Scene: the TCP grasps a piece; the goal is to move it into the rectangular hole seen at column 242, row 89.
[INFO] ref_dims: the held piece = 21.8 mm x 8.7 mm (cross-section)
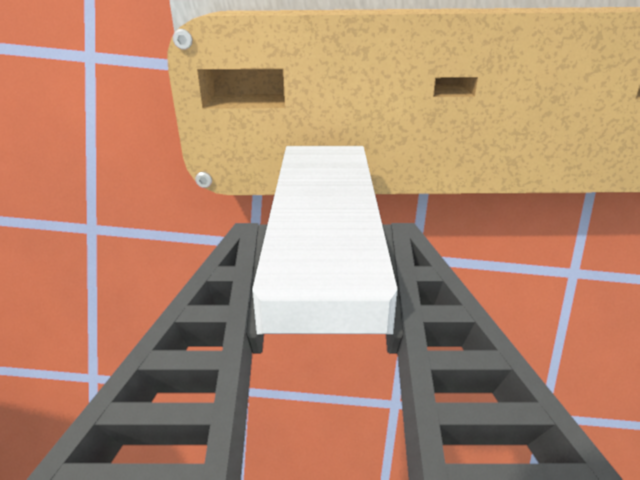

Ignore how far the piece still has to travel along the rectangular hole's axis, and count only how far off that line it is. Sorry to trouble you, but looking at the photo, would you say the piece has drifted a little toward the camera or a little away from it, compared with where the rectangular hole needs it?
away

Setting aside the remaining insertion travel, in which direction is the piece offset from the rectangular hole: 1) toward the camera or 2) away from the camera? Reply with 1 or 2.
2

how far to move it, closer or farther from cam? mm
closer, 10.8 mm

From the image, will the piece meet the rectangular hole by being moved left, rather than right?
Yes

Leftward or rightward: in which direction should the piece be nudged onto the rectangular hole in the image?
Leftward
